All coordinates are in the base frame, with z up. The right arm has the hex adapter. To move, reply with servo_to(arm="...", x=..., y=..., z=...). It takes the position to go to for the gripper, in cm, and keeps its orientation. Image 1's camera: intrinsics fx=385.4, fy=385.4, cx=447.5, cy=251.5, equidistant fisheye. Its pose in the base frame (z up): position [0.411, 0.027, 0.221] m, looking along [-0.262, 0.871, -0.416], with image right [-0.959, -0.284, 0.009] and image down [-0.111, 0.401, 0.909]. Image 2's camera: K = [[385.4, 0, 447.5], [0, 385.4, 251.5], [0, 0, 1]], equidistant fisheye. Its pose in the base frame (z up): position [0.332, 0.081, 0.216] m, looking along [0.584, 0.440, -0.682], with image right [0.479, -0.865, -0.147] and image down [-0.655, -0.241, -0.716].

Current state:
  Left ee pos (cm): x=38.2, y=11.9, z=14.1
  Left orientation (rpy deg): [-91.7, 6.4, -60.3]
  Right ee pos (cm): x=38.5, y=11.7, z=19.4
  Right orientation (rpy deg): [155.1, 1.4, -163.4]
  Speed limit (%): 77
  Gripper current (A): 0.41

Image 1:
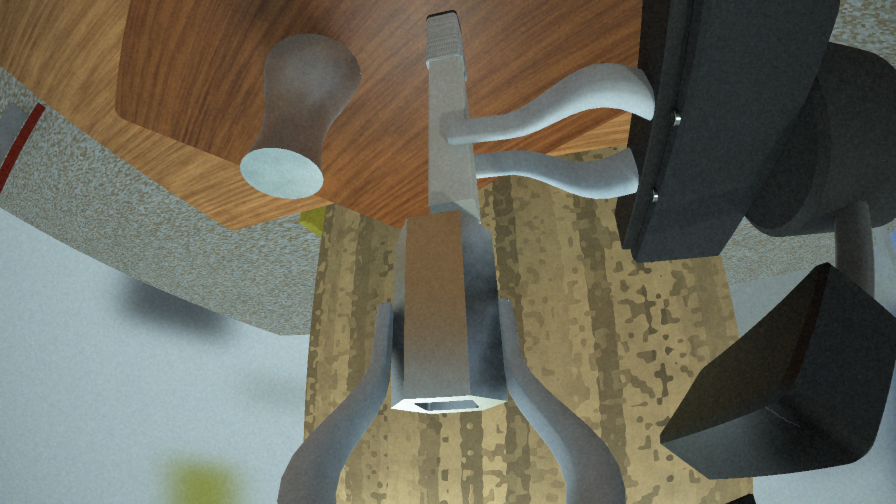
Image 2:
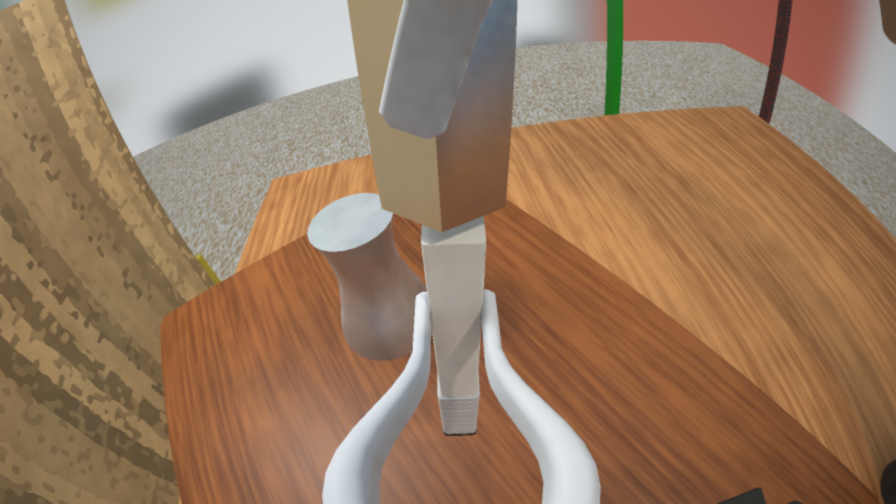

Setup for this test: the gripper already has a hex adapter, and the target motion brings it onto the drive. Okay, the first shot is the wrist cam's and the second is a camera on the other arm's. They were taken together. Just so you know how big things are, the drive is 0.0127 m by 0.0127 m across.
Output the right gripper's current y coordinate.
11.7
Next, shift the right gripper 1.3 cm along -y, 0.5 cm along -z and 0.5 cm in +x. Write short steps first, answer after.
Now at x=38.5, y=11.7, z=19.4
Move by x=0.5, y=-1.3, z=-0.5
x: 38.5 + 0.5 = 39.0
y: 11.7 - 1.3 = 10.4
z: 19.4 - 0.5 = 18.9
=> servo_to(arm="right", x=39.0, y=10.4, z=18.9)
